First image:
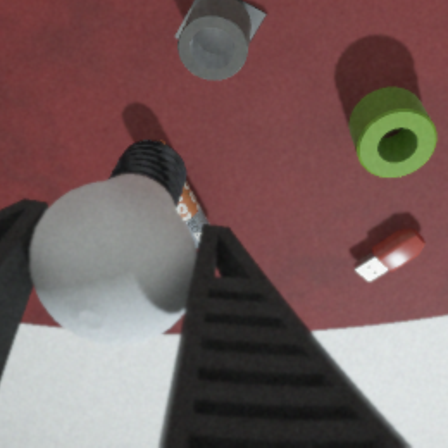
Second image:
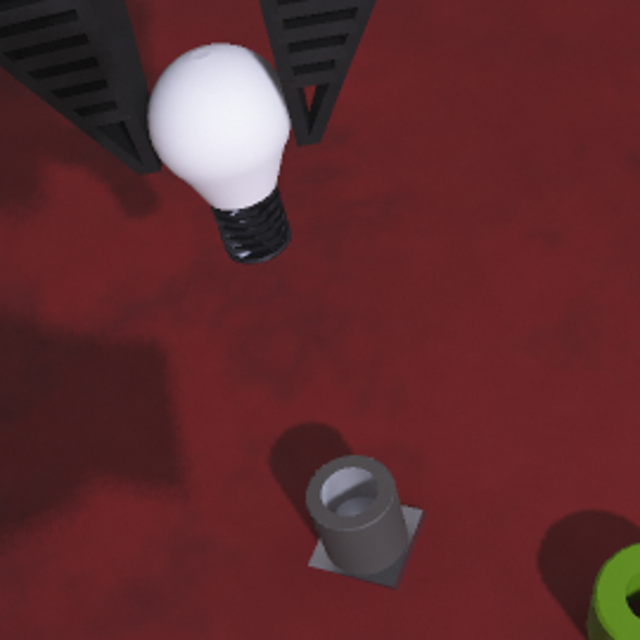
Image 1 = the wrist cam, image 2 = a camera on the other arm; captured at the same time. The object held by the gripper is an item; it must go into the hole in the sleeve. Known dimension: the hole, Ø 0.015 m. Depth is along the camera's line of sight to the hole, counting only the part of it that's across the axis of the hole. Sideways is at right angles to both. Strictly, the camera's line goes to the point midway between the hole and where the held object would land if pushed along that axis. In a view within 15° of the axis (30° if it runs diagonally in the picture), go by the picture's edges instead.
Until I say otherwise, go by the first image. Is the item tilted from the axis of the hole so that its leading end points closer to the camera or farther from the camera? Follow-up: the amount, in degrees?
farther, 2 degrees
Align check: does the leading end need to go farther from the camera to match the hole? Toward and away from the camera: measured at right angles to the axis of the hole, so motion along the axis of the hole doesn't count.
yes
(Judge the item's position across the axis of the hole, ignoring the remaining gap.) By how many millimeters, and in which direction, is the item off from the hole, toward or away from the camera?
4 mm toward the camera
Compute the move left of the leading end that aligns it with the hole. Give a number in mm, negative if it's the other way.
-4
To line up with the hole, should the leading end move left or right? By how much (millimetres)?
right, 4 mm
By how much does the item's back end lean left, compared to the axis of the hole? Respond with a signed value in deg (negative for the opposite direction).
+1
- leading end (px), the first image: (153, 168)
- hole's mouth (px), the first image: (212, 48)
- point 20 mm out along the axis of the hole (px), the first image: (204, 72)
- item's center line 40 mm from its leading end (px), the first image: (96, 305)
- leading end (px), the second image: (259, 243)
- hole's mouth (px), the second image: (349, 491)
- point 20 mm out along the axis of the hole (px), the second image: (334, 445)
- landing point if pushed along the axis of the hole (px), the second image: (336, 476)
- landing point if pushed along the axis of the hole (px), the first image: (203, 32)
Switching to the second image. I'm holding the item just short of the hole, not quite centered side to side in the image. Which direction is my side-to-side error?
Leftward.
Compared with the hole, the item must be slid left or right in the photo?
Right
